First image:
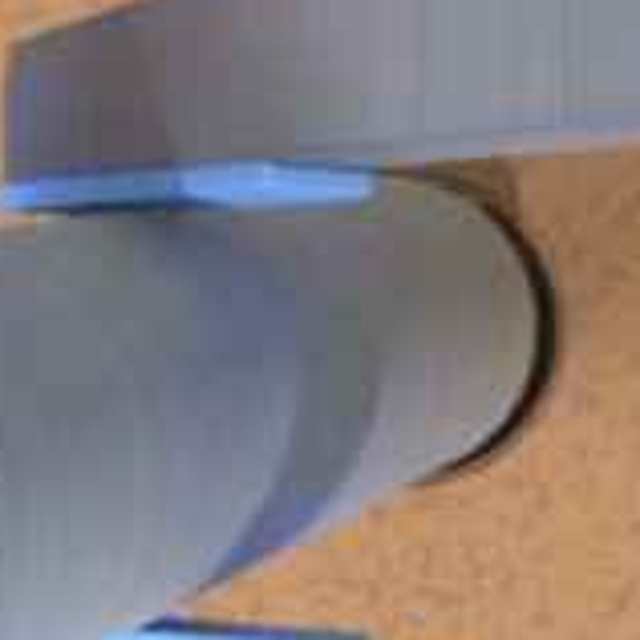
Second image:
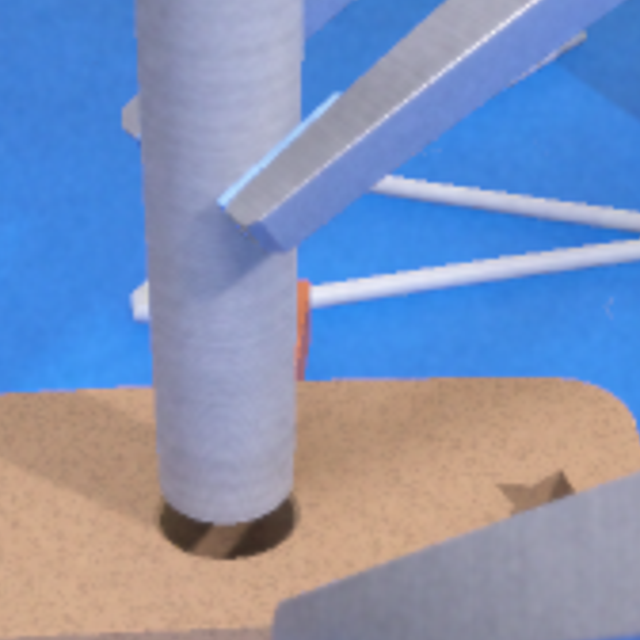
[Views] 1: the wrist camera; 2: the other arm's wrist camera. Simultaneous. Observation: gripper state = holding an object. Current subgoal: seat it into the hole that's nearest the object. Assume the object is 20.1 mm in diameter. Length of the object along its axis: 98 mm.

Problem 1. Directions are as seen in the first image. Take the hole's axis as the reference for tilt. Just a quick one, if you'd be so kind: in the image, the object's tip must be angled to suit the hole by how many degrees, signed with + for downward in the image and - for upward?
+6°
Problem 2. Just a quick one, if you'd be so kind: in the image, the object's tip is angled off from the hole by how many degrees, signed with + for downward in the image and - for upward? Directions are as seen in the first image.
-6°
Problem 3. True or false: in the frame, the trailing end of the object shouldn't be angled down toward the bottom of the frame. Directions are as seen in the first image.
True
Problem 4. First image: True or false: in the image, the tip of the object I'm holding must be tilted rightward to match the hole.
False
